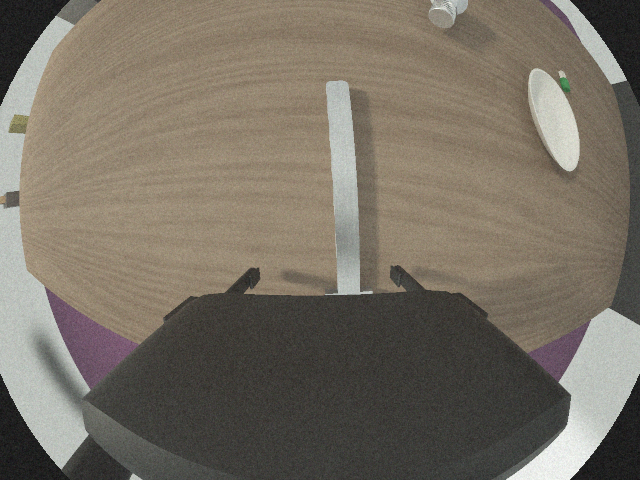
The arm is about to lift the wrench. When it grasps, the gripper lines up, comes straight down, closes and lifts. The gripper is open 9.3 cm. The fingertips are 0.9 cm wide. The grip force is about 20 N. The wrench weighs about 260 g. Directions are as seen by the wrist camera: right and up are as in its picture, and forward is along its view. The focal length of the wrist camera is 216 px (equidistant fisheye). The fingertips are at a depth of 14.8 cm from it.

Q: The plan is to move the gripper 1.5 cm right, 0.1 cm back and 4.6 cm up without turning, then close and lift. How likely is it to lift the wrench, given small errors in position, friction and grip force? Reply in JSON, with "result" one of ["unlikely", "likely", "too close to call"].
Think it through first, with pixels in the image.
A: Open fingertips: (279, 208) and (408, 207)
Their height above the table: 0.5 cm
Way in: clear.
The fingers overlap it by 0.4 cm from their tips.
Width at the pads: 1.5 cm
Once gripped, the pads press on it head-on.
Weight: about 260 g
Center of mass: (346, 223), 1.1 cm horizontally from the middle of where it's gripped
The pads can hold that.
Answer: {"result": "likely"}
